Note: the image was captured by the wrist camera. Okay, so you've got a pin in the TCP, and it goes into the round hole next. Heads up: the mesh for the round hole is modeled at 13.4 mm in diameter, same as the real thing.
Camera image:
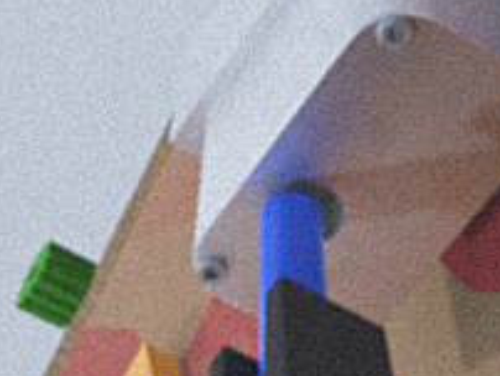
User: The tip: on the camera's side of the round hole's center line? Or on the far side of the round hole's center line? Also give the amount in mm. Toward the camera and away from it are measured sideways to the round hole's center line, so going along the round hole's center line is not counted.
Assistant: Camera's side, 1.7 mm
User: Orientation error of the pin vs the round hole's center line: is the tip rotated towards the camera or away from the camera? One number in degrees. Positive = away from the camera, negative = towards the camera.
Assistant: 0
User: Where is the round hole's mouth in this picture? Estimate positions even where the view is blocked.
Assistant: (306, 215)
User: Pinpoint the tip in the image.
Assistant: (290, 215)
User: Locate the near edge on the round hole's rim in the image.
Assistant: (305, 183)
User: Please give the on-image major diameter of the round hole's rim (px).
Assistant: 76 px
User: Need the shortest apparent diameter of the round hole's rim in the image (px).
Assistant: 63 px
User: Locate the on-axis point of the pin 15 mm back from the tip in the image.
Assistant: (293, 273)
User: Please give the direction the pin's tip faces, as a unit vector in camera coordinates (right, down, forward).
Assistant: [-0.03, -0.39, 0.92]
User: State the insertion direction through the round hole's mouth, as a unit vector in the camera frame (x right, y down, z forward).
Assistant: [-0.01, -0.39, 0.92]
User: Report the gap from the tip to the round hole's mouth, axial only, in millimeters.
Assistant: 2.4 mm
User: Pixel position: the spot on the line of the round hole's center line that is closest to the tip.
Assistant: (306, 223)
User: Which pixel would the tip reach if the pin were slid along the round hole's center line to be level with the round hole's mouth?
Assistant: (290, 207)
